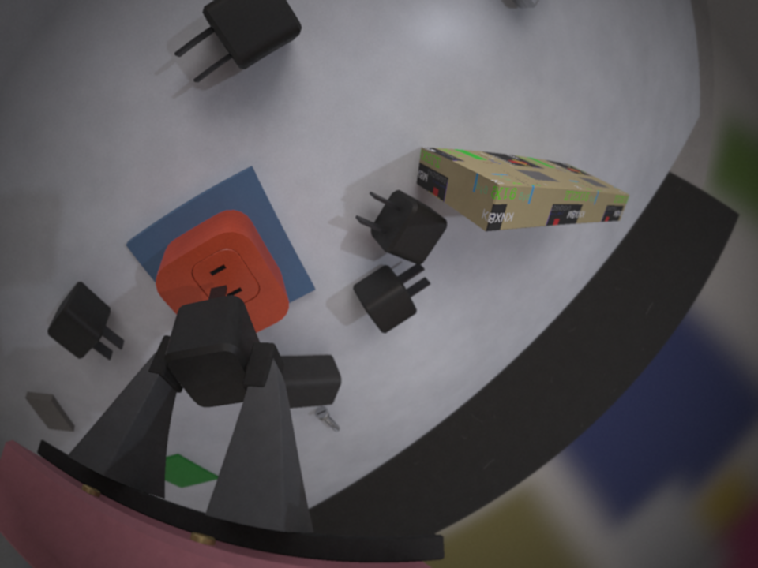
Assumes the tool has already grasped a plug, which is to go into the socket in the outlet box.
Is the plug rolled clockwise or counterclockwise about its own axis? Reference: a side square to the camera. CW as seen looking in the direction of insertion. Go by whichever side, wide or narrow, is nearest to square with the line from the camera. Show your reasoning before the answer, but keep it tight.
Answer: Across its leading end, its midline runs from (217, 302) to (232, 299)
Square to the camera, that would run from (216, 299) to (232, 302)
So it's rolled about 27° counterclockwise
=> Counterclockwise
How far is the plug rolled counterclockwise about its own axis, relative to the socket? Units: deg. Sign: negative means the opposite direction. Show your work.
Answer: Across its leading end, its midline runs from (217, 302) to (232, 299)
Matched to the socket, that would run from (218, 303) to (231, 297)
So it's rolled about 14° clockwise
=> -14
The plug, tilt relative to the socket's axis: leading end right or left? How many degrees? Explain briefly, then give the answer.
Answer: Leading end at (224, 300)
30 mm back along its center line: (216, 359)
If it were straight, that would be at (227, 359)
The difference has a component of 10.7 px left
At about 3.08 px/mm, that's 10.7 / 3.08 = 3.5 mm
Its tail end leans asin(3.5 / 30) = 7° that way, so its leading end points right
=> Right, 7°
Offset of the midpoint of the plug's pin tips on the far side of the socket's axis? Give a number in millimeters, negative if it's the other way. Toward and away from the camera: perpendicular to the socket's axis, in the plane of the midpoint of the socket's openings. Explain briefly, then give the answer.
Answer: Leading end at (224, 300), socket at (226, 281)
Gap along the axis ≈ 7.8 mm
Pushed straight in, it lands at (224, 288)
Its miss has a component of 7.0 px away from the camera
Scale that way ≈ 2.06 px/mm
Offset = 7.0 / 2.06 = 3.4 mm
=> 3.4
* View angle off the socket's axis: 34°
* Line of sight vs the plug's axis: 39°
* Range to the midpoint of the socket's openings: 12.7 cm
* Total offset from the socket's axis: 3.5 mm
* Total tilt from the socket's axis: 7°
